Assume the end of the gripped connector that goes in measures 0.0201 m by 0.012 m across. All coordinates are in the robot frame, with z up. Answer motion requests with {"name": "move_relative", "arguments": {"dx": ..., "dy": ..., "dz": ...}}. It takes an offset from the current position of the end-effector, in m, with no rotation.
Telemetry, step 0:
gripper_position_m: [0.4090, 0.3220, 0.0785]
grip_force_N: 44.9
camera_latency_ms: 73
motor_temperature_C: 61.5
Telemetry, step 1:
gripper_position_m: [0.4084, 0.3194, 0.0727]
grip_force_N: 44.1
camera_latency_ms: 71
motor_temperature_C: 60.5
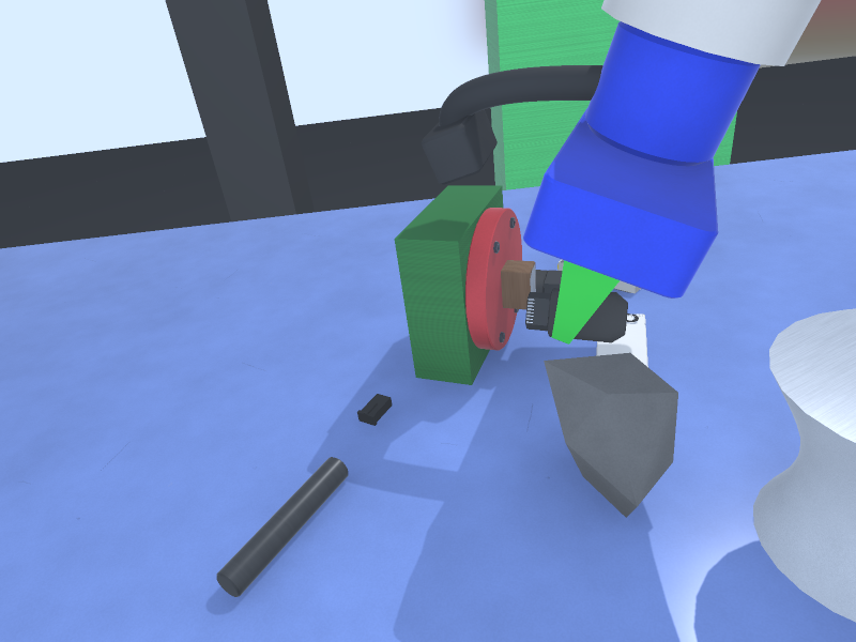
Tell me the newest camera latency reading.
71 ms
